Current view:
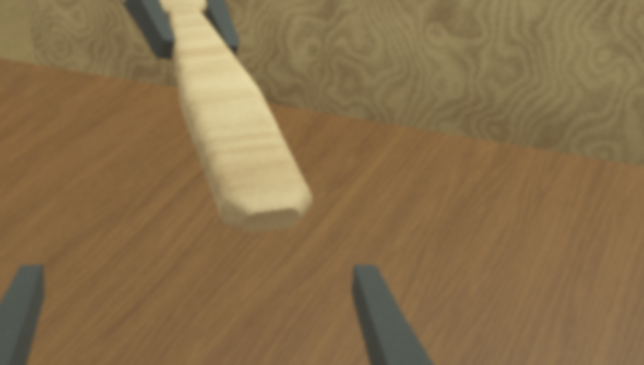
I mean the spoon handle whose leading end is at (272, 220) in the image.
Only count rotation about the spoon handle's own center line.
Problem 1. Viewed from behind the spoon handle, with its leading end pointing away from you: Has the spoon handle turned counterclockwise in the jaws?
No
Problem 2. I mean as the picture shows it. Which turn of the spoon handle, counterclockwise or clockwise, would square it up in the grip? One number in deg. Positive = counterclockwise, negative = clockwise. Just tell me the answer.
-14
